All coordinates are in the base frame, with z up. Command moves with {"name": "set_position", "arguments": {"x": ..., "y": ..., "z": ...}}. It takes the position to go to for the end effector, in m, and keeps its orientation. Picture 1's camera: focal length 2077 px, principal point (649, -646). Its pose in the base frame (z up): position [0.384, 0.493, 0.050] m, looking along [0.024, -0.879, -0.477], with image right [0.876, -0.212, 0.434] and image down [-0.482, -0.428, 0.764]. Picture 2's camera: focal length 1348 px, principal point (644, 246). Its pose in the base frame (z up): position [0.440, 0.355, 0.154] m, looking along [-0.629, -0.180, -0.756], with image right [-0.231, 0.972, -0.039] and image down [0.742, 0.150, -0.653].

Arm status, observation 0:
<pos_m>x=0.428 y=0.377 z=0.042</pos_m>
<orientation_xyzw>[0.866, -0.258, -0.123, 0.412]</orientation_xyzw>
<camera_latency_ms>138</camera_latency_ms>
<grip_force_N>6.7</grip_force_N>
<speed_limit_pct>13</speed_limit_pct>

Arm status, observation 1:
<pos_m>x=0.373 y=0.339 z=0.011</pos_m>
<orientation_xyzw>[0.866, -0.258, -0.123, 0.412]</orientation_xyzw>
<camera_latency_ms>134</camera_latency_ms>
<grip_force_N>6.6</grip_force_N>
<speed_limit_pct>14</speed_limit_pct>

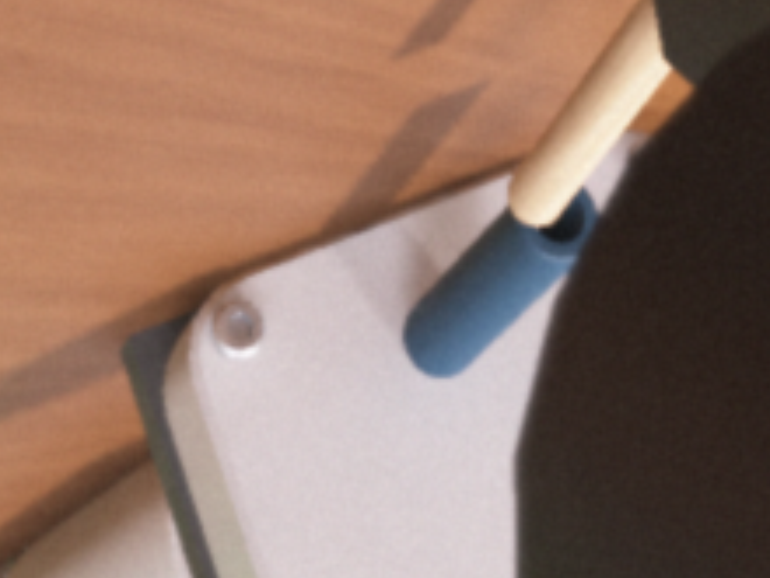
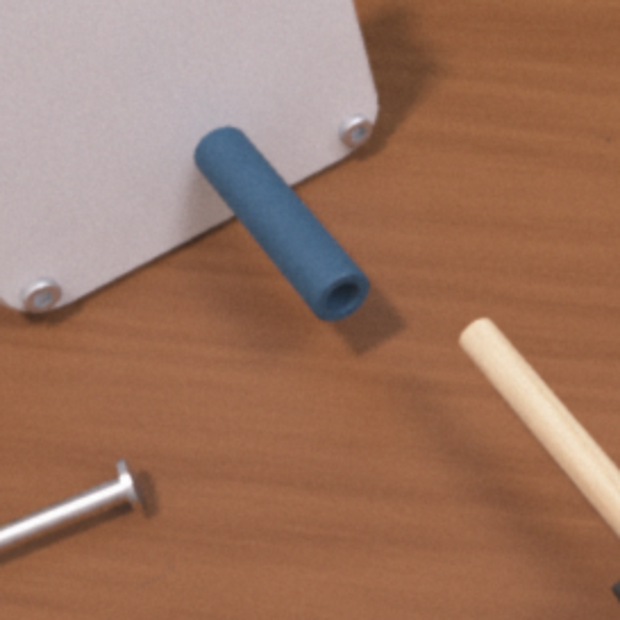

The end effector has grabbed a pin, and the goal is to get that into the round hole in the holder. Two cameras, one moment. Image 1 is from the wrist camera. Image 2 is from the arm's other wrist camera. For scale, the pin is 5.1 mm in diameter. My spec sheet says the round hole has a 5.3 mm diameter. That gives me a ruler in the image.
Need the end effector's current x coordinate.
0.373 m

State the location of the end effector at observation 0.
x=0.428 y=0.377 z=0.042

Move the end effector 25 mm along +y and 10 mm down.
{"name": "set_position", "arguments": {"x": 0.373, "y": 0.364, "z": 0.001}}
